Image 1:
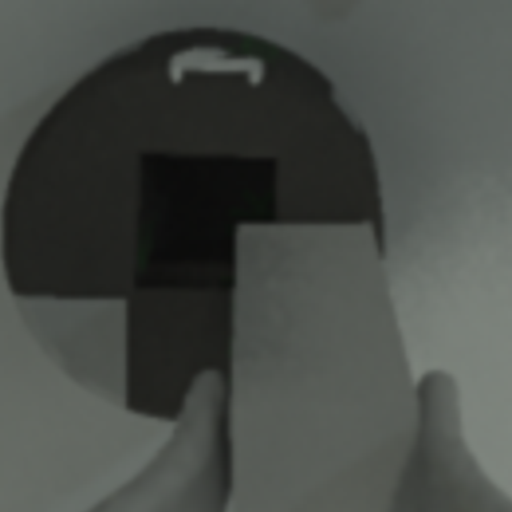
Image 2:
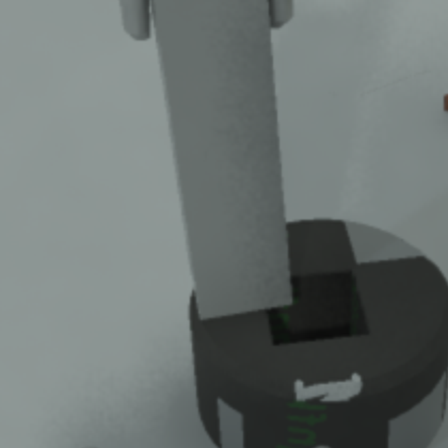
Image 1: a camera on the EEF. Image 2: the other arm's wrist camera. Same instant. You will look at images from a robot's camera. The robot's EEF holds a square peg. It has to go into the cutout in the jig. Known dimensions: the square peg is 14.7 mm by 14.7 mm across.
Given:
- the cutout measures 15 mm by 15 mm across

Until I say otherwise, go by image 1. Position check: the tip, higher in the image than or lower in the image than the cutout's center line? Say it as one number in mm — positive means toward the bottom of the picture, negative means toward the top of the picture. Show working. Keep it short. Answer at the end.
Tip at [305, 289], cutout at [206, 223]
Gap along the axis ≈ 0.6 mm
Pushed straight in, it lands at [305, 287]
Its miss has a component of 65.4 px toward the bottom of the picture
Scale that way ≈ 8.86 px/mm
Offset = 65.4 / 8.86 = 7.4 mm
So: +7.4
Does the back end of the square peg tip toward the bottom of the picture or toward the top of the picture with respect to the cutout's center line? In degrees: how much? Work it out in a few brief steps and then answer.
Tip at [305, 289]
50 mm back along its center line: [320, 440]
If it were straight, that would be at [296, 431]
The difference has a component of 9.5 px toward the bottom of the picture
At about 11.34 px/mm, that's 9.5 / 11.34 = 0.8 mm
Its back end leans asin(0.8 / 50) = 1° that way, so its tip points toward the top of the picture
So: 1° down
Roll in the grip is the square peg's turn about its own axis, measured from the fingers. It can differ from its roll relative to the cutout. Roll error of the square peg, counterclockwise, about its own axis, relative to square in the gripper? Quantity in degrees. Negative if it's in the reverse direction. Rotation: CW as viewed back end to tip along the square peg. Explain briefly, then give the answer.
Across its tip, its midline runs from [238, 290] to [371, 288]
Square in the fingers, that would run from [238, 290] to [371, 287]
So it's rolled about 0°
So: 0
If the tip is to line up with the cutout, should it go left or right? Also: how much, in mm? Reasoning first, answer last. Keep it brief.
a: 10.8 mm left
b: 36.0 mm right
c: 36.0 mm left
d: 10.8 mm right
Tip at [305, 289], cutout at [206, 223]
Gap along the axis ≈ 0.6 mm
Pushed straight in, it lands at [305, 287]
Its miss has a component of 97.7 px right
Scale that way ≈ 9.08 px/mm
Offset = 97.7 / 9.08 = 10.8 mm
So: a
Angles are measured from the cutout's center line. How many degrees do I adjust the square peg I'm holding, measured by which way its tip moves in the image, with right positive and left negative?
2°
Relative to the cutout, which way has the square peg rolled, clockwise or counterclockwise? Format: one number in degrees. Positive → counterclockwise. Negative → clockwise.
+2
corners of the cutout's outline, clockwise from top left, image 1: [139, 154], [276, 158], [273, 291], [137, 287]
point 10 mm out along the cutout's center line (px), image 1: [200, 242]
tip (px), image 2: [239, 282]
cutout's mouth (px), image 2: [313, 305]
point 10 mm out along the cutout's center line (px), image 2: [313, 257]
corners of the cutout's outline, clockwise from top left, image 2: [260, 280], [351, 269], [369, 332], [273, 344]
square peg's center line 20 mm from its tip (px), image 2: [227, 182]
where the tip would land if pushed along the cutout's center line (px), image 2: [239, 284]
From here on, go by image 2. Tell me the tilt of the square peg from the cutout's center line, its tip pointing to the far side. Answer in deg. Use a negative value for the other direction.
-1
